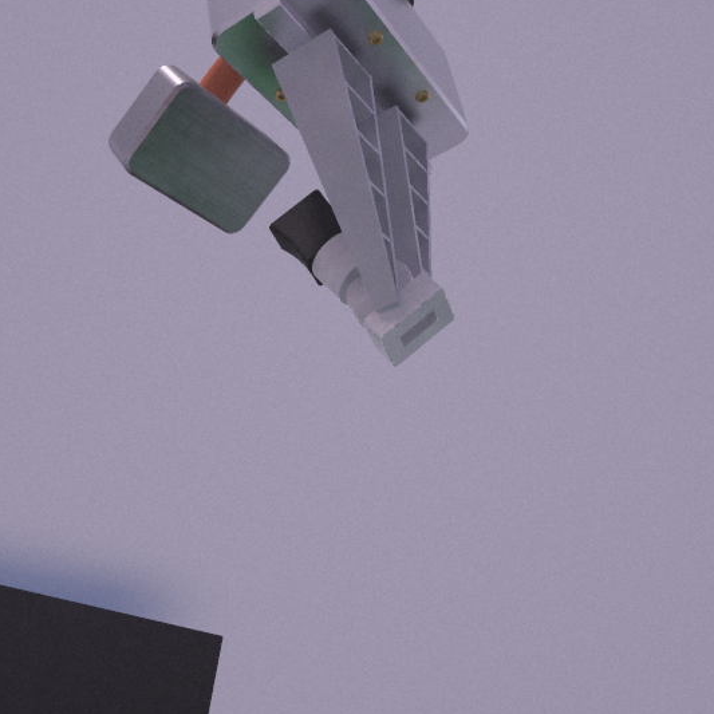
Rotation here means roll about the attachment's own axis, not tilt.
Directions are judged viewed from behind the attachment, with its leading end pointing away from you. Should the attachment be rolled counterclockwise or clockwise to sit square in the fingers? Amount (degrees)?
clockwise, 16 degrees
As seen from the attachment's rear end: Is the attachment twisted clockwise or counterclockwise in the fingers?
counterclockwise
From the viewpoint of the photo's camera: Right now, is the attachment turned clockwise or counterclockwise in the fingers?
clockwise
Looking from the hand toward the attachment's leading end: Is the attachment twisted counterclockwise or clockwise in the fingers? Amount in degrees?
counterclockwise, 16 degrees
